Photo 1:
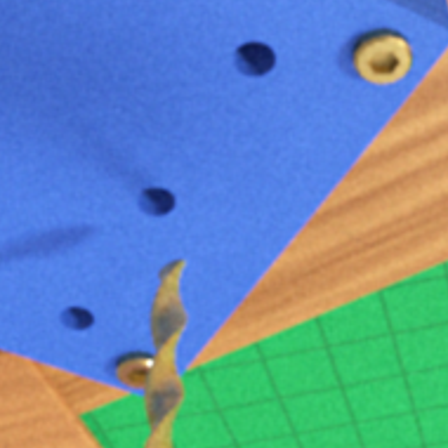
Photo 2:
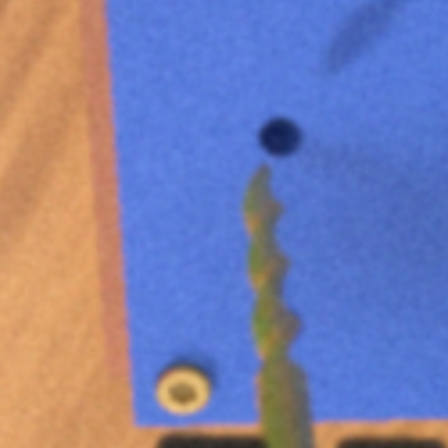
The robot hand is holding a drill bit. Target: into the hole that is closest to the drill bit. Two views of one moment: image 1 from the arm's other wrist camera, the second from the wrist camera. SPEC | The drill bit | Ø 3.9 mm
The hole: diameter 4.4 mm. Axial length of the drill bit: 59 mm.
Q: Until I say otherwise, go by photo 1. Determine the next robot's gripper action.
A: Shift the drill bit 1.9 mm left and 0.8 mm closer to the camera. Then slide it straight in.
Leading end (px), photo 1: (171,268)
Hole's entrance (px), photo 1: (156,201)
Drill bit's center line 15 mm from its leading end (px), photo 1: (165,378)
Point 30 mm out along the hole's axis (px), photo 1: (146,421)
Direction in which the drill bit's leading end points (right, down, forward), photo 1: [0.06, -0.73, 0.69]
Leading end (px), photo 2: (261,181)
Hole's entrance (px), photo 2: (280,137)
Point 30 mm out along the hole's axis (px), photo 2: (291,291)
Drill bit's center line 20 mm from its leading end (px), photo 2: (272,291)
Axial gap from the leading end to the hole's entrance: 9.4 mm
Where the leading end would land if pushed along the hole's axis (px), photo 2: (259,139)
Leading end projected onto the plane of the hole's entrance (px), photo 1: (173,207)
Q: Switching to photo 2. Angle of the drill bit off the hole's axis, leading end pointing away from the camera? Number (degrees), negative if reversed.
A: -1
